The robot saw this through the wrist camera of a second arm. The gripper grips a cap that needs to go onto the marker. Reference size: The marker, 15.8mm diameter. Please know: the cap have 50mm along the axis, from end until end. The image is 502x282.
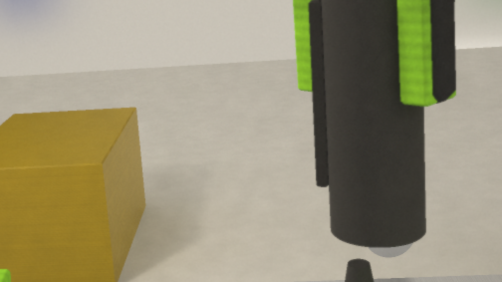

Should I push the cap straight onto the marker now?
Not yet. Tilt the cap's rear end 2.4° nearer to the camera, pivoting on its leading end. Move the cap 4 mm to the left. Then push it straight on.

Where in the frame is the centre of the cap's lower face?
[377, 230]

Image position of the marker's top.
[358, 263]

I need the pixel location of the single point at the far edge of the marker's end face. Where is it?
[358, 258]

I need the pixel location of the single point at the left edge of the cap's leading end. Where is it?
[330, 230]

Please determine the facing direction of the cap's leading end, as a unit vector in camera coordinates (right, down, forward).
[0.07, 0.98, 0.18]

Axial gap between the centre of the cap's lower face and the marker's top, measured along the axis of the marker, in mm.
7 mm

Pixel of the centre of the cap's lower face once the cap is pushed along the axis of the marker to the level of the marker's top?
[378, 263]

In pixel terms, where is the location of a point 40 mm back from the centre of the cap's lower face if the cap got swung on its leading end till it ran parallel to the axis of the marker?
[372, 42]

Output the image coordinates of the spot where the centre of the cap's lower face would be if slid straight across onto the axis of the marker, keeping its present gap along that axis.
[357, 231]
